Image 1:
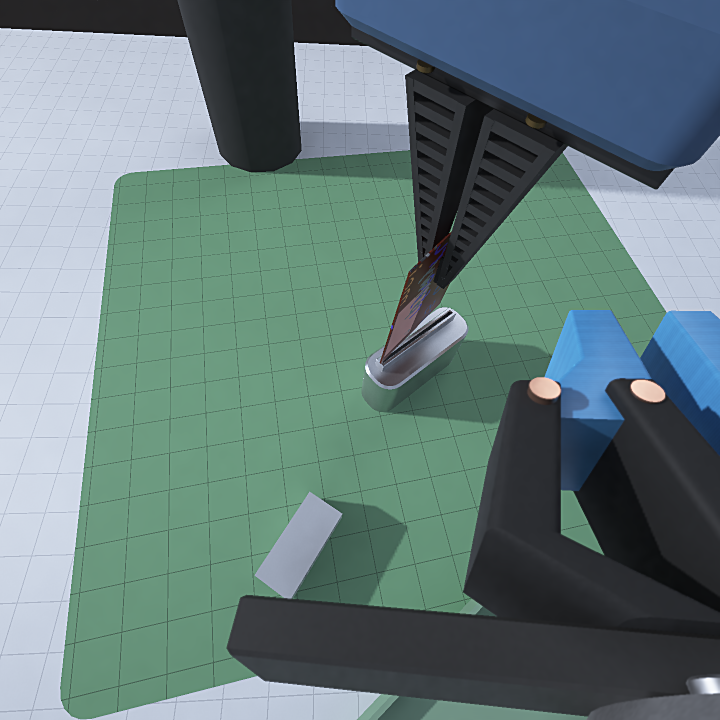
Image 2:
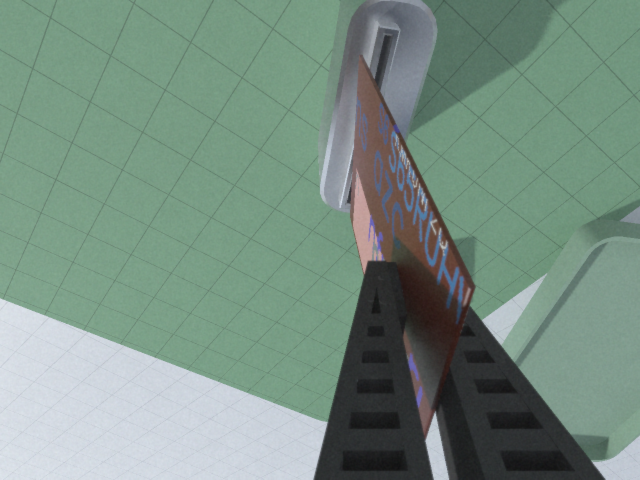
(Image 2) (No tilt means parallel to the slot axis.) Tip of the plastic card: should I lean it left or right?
Right.

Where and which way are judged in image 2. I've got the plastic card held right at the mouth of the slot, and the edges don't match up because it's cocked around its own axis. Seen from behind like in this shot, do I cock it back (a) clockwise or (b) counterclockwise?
a

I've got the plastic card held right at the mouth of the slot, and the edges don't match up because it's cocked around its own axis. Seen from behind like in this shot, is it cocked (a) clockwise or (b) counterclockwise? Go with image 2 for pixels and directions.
b

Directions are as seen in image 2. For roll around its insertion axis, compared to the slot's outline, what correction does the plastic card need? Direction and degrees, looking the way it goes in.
Clockwise 9°

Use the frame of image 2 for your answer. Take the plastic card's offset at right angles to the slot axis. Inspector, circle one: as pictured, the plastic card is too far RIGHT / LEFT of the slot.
Left

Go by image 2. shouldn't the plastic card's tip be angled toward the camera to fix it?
no

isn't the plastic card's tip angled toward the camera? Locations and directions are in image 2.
yes

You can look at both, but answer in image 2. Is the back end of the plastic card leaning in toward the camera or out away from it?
away

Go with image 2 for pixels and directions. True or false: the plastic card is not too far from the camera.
False

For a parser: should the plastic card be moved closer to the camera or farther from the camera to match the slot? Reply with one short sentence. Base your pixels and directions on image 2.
It should be moved closer to the camera.

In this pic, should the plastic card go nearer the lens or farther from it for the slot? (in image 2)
Nearer
